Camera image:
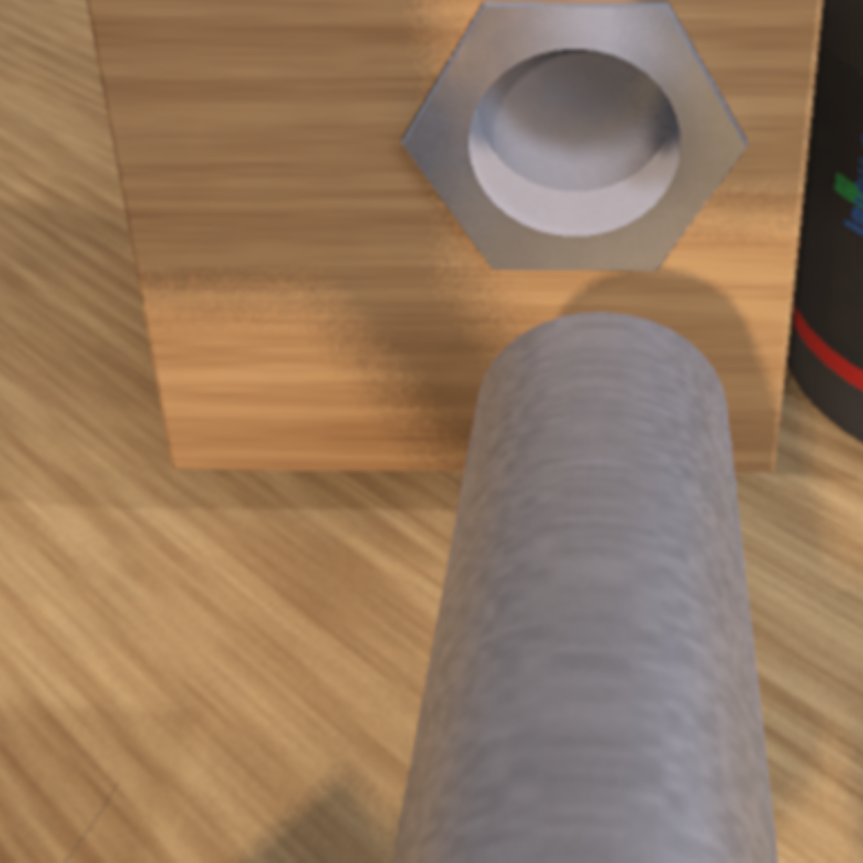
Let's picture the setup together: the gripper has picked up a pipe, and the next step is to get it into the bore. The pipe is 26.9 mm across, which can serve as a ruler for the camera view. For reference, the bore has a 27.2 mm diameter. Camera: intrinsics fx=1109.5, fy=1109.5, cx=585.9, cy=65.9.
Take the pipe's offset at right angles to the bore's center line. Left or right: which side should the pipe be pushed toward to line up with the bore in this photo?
left
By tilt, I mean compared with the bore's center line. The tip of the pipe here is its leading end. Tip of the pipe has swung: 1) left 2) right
2
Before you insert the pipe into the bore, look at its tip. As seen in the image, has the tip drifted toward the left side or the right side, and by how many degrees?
The right side, 2 degrees
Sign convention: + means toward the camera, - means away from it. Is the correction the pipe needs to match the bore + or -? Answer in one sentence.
The correction is +.
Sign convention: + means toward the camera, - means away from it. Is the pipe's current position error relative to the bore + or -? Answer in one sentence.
The error is -.
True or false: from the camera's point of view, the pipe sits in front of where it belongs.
False
